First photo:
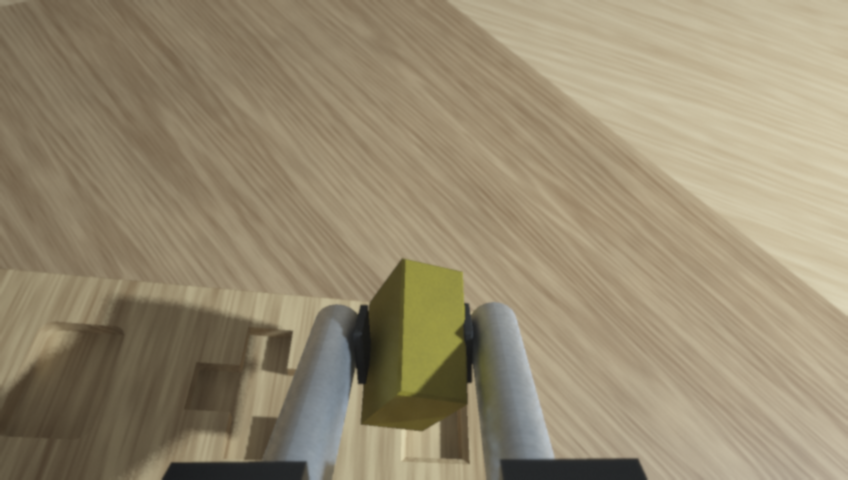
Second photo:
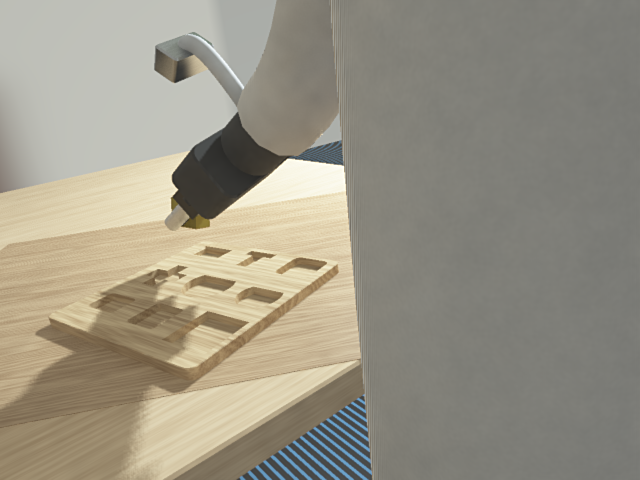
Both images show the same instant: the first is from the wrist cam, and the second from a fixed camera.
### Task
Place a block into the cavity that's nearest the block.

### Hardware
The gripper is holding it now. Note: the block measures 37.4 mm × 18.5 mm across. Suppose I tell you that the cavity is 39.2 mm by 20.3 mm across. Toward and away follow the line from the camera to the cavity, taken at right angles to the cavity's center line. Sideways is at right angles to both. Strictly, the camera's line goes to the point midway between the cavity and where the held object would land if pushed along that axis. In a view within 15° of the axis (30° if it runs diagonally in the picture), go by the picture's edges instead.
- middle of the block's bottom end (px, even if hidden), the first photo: (393, 364)
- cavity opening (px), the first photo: (435, 400)
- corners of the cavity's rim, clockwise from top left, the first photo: (409, 348), (460, 352), (464, 458), (406, 455)
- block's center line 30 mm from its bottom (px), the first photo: (433, 326)
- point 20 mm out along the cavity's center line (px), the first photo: (447, 382)
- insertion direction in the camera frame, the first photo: [-0.19, 0.57, 0.80]
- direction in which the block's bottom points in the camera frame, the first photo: [-0.39, 0.52, 0.76]
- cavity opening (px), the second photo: (210, 252)
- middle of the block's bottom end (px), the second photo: (190, 226)
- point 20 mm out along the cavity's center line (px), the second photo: (207, 235)
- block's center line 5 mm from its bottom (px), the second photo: (190, 221)
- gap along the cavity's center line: 37.7 mm
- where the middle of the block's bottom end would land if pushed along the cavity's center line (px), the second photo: (198, 259)
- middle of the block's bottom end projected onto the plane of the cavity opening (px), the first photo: (378, 403)

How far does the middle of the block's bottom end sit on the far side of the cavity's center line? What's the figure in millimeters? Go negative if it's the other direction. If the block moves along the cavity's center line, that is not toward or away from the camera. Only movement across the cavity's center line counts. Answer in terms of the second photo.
-14.8

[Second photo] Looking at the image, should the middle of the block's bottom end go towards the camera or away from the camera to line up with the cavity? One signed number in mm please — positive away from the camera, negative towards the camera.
14.8

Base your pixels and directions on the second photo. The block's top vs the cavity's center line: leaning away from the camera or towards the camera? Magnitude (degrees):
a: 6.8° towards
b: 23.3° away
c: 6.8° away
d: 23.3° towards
c

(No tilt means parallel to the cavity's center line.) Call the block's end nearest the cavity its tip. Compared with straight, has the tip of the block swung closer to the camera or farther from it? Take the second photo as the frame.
closer
